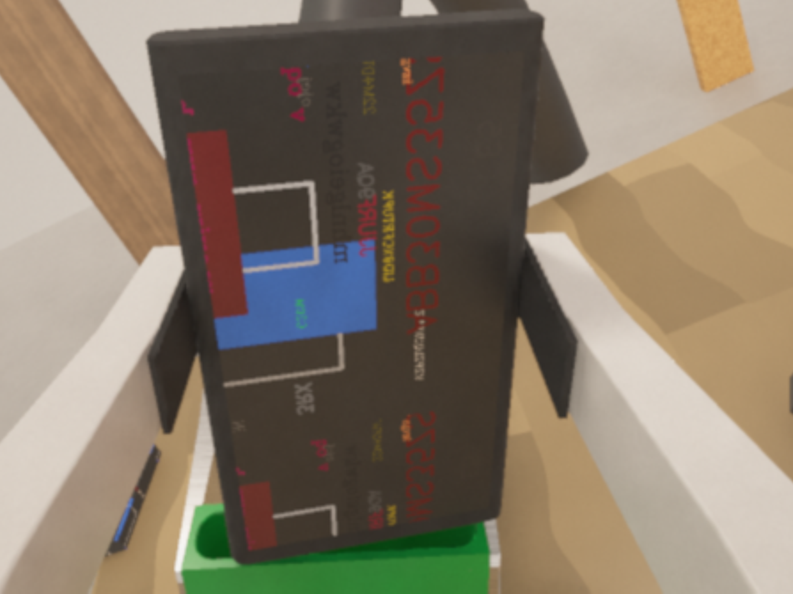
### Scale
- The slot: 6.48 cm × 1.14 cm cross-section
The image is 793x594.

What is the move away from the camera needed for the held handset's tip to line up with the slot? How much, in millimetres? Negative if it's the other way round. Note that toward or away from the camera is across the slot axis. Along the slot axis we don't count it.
2.5
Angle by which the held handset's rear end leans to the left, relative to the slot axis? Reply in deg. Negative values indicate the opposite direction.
-1
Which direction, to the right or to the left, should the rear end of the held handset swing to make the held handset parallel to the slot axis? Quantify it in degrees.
1° left
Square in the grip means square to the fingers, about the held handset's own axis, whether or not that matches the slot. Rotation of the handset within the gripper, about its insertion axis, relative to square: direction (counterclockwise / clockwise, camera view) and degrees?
counterclockwise, 8°
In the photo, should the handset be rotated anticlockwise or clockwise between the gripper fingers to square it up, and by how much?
It should be rotated 8° clockwise between the fingers.
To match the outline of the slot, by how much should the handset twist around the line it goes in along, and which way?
Clockwise, 8°.
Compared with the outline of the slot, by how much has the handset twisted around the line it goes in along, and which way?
Anticlockwise, 8°.
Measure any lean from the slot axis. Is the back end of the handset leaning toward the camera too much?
No
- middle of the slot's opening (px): (336,528)
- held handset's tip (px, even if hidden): (369,526)
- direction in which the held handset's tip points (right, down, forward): [0.03, 0.91, 0.41]
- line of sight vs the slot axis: 35°
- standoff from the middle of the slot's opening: 3.0 mm
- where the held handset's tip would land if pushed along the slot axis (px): (369,534)
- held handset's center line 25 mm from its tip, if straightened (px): (364,449)
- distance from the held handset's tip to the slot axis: 8.1 mm
